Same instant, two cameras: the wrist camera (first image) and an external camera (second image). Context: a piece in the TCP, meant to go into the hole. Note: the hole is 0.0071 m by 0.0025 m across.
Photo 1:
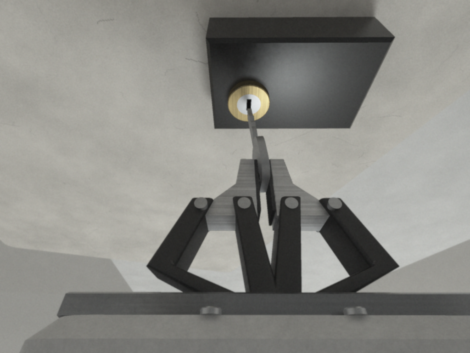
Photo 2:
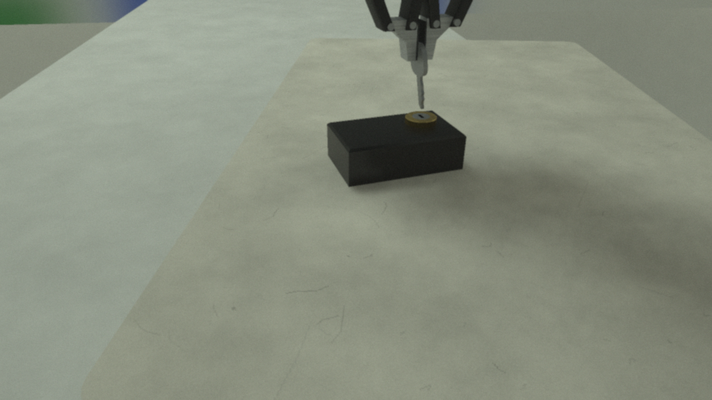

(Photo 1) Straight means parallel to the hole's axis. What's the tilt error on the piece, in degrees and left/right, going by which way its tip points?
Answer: 5° left
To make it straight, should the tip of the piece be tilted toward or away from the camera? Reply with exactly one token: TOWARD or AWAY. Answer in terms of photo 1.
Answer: AWAY
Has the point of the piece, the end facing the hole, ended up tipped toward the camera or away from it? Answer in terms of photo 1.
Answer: Toward the camera
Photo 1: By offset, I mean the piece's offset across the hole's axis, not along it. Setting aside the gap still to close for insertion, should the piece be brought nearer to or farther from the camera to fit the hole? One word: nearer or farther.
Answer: farther
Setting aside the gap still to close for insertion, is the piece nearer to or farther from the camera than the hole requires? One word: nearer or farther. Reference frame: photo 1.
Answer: nearer
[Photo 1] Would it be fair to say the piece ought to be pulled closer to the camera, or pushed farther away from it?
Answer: pushed
